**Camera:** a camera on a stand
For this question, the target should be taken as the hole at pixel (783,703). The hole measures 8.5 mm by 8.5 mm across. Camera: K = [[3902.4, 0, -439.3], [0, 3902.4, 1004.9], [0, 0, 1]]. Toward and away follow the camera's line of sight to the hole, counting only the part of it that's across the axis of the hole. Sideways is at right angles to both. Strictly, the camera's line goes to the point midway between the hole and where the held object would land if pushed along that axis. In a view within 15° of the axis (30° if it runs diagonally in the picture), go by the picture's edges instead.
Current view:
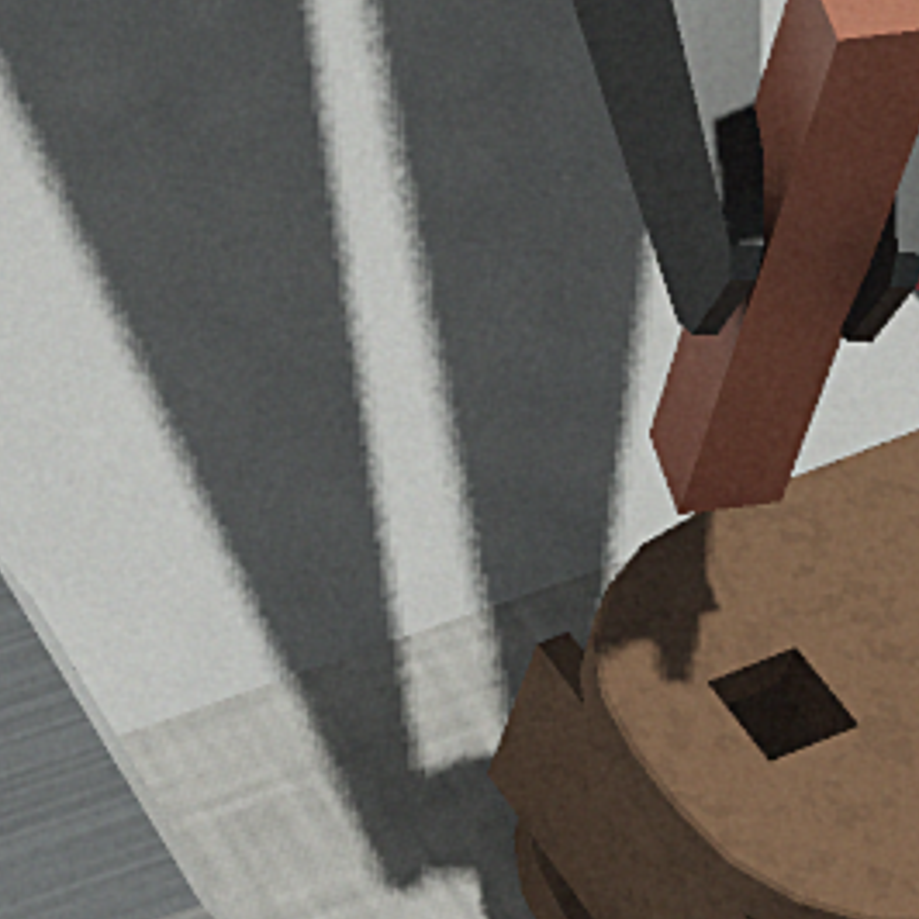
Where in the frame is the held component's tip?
(714, 467)

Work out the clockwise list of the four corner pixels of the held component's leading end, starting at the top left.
(648, 433), (750, 420), (781, 502), (677, 515)

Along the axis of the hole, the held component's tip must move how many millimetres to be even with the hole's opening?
12 mm

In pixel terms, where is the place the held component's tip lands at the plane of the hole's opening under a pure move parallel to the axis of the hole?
(672, 566)

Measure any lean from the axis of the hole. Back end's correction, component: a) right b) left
a

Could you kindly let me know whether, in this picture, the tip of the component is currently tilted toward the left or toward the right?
The tip is tilted toward the right.

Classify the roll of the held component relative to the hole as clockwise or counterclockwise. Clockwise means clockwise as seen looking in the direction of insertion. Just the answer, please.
Clockwise

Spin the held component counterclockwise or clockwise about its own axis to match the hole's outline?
Counterclockwise

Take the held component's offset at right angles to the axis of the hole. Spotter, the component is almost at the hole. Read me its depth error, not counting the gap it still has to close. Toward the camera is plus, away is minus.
-9 mm

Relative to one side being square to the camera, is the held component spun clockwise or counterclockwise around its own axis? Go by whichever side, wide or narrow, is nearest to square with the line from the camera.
Counterclockwise

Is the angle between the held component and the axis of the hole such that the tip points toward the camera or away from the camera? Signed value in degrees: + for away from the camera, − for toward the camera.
+3

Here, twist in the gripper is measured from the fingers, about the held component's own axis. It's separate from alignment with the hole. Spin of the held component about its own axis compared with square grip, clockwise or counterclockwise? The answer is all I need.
Counterclockwise
